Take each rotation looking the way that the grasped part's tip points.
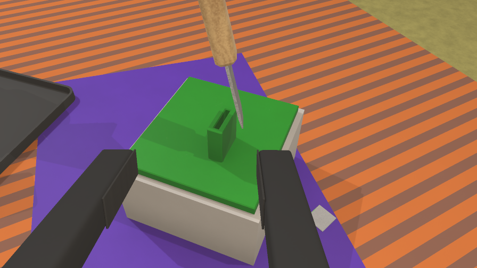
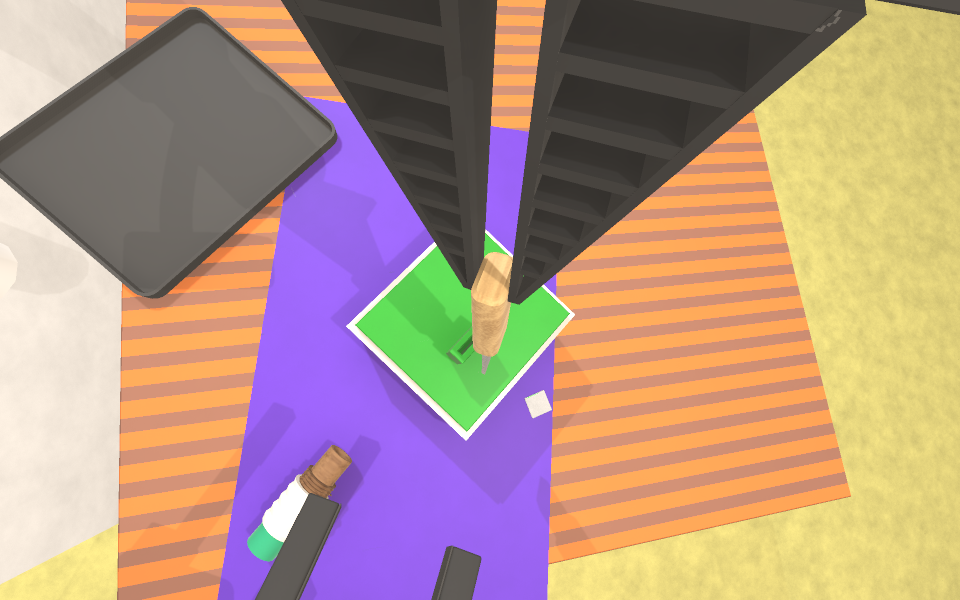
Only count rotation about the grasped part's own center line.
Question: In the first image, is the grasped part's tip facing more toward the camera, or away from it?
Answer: Away
